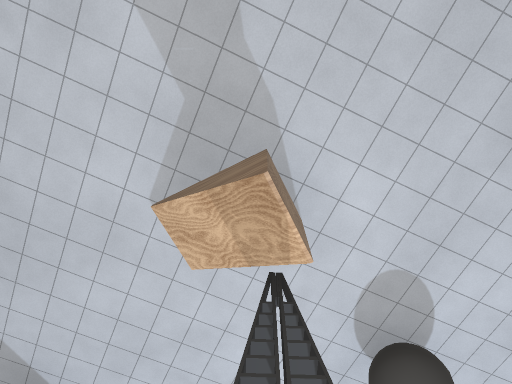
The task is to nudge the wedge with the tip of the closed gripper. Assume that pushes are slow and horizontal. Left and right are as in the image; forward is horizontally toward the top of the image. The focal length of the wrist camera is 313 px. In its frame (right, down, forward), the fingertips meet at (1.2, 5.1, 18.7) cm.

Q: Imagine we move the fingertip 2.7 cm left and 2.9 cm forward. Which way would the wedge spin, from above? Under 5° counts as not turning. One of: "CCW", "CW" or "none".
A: CW
